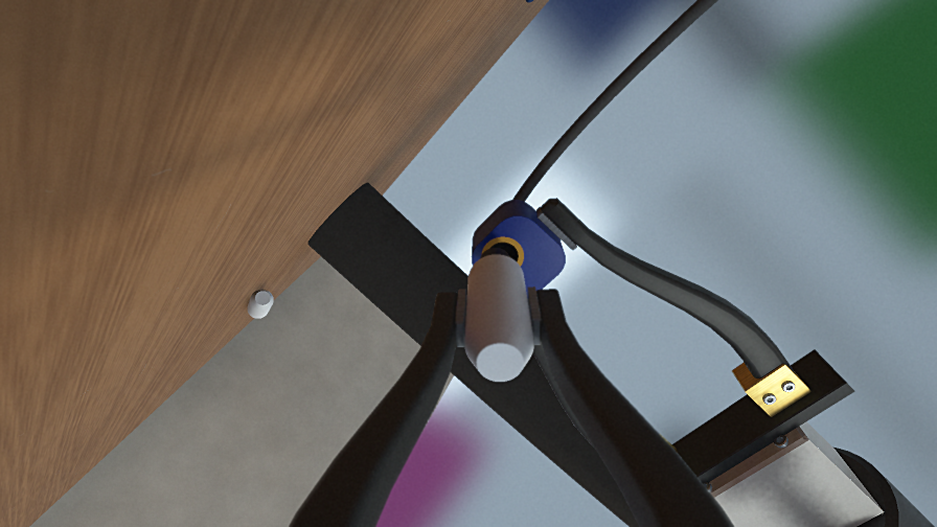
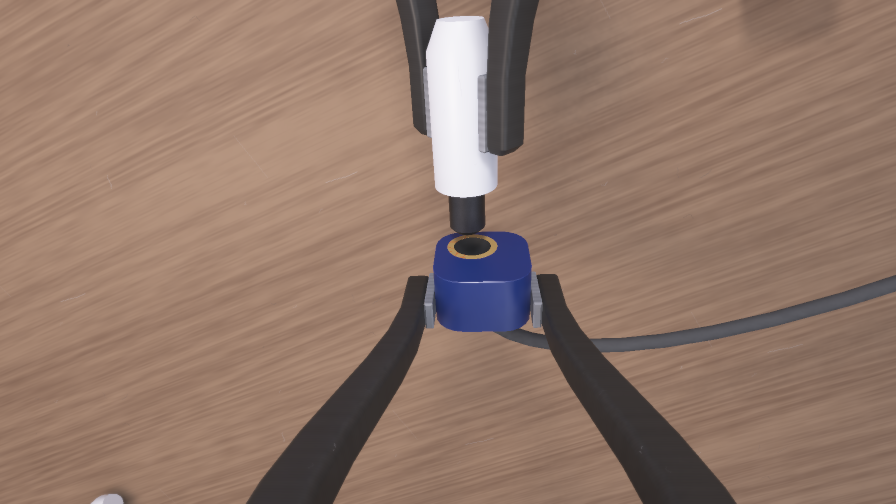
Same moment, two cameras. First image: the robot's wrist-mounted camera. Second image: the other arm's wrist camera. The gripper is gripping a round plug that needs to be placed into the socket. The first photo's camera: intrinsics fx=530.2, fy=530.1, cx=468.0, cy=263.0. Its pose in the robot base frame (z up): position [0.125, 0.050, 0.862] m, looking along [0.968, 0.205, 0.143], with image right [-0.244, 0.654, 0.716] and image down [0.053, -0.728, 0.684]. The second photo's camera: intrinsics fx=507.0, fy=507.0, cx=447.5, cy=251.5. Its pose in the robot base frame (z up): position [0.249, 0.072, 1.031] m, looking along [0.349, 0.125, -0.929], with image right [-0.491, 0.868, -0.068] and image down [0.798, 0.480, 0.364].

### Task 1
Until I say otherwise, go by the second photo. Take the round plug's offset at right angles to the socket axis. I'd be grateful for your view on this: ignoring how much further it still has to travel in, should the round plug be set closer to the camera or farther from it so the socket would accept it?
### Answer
closer
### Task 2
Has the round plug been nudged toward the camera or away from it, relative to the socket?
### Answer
Away from it
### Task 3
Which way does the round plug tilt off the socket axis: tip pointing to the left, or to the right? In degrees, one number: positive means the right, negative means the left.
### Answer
0
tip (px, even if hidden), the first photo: [495, 259]
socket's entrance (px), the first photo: [502, 256]
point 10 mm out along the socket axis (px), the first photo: [503, 269]
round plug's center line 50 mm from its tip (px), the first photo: [499, 349]
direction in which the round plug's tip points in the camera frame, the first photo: [0.02, -0.44, 0.90]
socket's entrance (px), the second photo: [472, 246]
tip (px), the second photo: [467, 229]
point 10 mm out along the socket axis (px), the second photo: [471, 215]
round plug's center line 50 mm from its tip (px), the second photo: [461, 44]
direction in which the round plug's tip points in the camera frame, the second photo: [0.05, 0.86, 0.51]
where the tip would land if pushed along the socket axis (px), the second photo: [468, 242]
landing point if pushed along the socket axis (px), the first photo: [494, 254]
